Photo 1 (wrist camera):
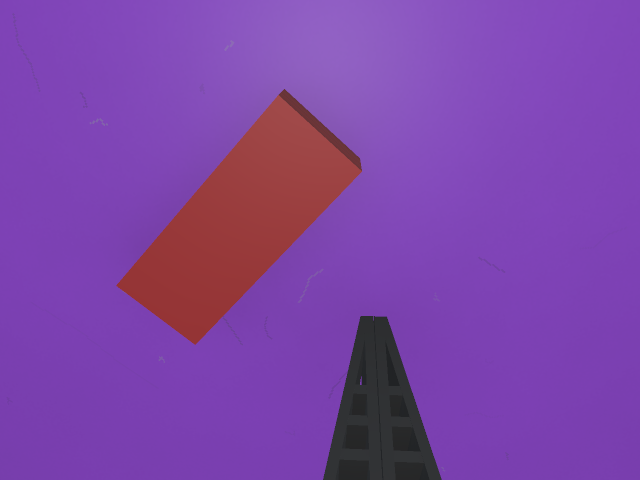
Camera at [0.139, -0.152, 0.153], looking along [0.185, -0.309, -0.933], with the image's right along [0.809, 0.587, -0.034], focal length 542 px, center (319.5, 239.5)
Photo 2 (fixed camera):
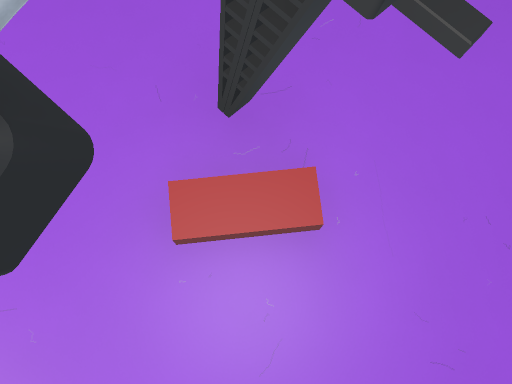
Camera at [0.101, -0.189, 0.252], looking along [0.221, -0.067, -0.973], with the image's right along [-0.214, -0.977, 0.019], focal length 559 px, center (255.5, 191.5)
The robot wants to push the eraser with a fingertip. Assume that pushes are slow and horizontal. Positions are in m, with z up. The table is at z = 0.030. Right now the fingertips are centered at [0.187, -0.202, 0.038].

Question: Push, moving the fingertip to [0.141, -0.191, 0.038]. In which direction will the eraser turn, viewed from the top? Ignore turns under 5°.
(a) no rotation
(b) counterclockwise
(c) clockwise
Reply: b
